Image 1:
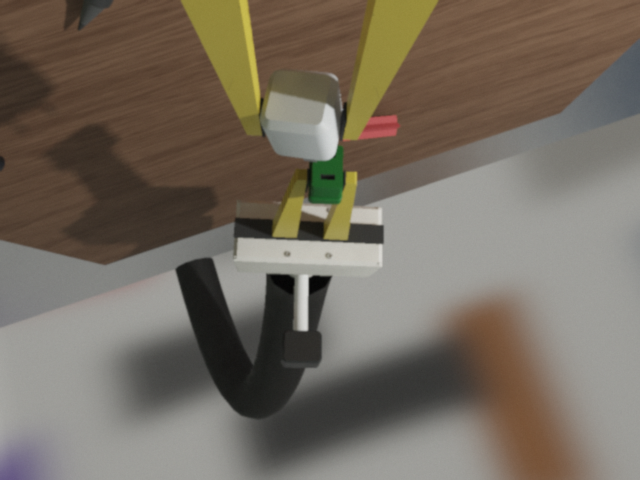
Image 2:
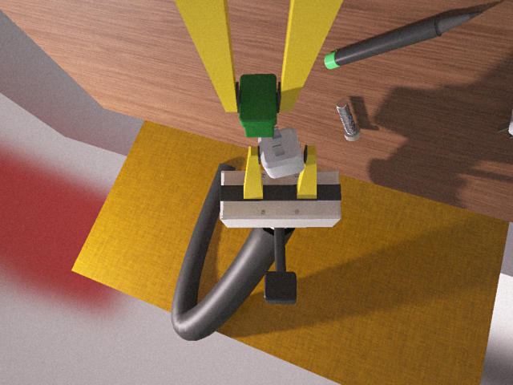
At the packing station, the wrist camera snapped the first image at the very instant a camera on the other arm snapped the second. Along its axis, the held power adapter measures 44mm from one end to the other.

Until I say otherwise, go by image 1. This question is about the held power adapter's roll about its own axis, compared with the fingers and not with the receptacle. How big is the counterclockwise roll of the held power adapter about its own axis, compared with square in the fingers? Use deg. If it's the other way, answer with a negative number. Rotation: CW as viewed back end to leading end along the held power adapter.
-10
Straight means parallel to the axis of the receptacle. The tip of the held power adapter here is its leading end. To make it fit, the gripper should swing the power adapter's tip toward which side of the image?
Left
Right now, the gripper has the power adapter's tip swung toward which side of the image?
Right
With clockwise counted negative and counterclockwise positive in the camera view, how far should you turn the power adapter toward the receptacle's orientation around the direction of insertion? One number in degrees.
+10°
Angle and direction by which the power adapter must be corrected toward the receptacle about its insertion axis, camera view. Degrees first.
10° counterclockwise
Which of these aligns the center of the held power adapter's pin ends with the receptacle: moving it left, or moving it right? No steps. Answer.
Right
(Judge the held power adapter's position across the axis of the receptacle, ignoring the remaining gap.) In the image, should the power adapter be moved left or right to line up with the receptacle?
Right
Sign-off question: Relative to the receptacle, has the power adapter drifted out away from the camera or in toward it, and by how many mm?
In toward the camera, 2.6 mm
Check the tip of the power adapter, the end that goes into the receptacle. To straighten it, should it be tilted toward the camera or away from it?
Toward the camera
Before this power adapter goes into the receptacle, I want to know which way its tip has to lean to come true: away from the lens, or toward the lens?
Toward the lens
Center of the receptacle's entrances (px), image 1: (327, 165)
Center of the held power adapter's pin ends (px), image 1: (313, 148)
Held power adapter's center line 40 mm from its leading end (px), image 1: (299, 102)
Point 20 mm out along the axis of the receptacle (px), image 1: (330, 149)
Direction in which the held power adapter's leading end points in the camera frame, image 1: [0.12, 0.24, 0.96]
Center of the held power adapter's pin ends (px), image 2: (274, 137)
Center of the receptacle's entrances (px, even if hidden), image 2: (259, 117)
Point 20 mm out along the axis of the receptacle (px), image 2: (261, 132)
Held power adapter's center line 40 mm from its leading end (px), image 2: (284, 158)
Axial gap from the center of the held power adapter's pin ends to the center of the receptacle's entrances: 23.7 mm
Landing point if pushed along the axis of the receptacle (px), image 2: (274, 120)
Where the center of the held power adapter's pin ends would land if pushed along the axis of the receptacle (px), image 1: (311, 168)
